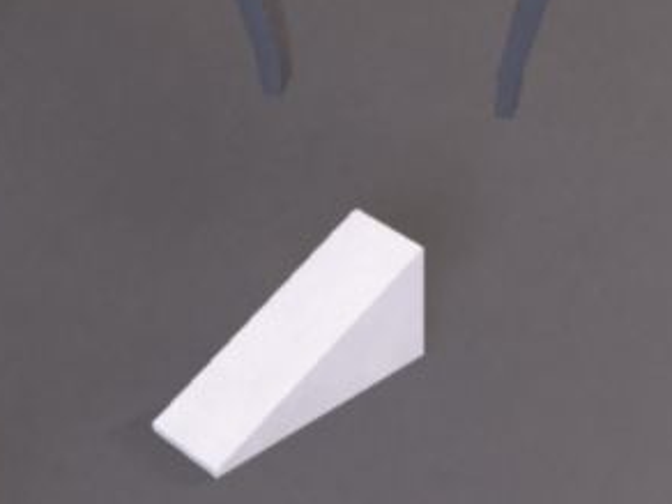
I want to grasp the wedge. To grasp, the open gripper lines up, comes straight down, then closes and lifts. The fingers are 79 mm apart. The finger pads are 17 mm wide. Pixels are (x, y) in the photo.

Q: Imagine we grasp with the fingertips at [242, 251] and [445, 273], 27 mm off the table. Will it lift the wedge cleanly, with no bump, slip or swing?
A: No
